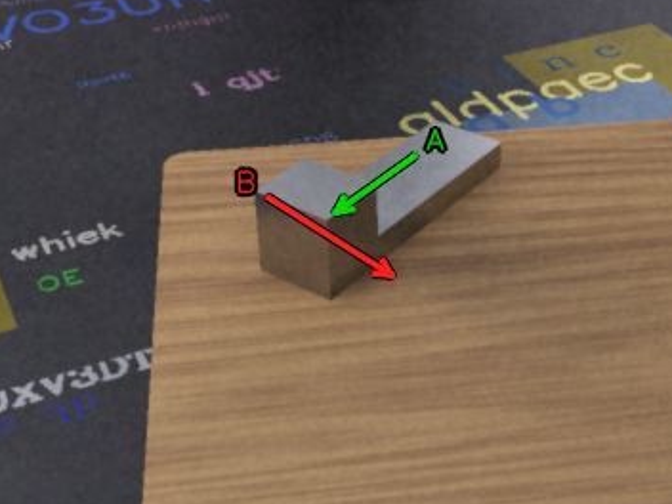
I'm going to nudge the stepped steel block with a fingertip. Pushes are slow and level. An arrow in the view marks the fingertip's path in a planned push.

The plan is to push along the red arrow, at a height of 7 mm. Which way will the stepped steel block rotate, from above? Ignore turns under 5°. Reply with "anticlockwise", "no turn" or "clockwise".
anticlockwise
